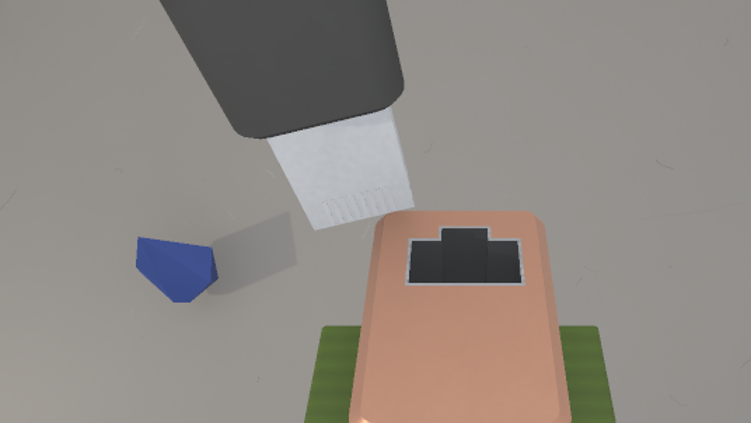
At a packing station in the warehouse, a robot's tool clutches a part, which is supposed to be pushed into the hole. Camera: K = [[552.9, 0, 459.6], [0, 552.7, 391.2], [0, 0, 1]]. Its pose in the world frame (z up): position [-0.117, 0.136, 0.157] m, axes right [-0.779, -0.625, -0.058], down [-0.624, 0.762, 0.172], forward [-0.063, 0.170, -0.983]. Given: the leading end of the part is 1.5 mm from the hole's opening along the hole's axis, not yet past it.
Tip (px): (361, 198)
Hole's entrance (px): (464, 261)
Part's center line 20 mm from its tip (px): (295, 22)
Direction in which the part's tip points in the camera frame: [0.11, 0.41, 0.90]
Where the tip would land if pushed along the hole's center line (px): (363, 209)

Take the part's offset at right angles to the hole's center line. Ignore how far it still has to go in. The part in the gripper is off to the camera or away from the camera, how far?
Away from the camera, 10.2 mm.

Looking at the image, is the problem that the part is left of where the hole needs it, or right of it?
It's left of it.

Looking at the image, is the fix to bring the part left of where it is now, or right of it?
The fix is to bring it right.

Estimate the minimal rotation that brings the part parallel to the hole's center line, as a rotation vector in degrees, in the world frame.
[12, 4, -4]

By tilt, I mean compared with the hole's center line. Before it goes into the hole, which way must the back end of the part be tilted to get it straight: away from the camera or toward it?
The back end must be tilted 10° away from the camera.

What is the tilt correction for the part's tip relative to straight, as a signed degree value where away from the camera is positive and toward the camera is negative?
-10°

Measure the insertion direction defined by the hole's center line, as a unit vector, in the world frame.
[-0.41, 0.58, -0.70]

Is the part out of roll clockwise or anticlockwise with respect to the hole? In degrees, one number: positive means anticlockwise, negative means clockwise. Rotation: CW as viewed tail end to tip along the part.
11

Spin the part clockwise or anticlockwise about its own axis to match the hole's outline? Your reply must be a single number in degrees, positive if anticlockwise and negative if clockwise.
-11
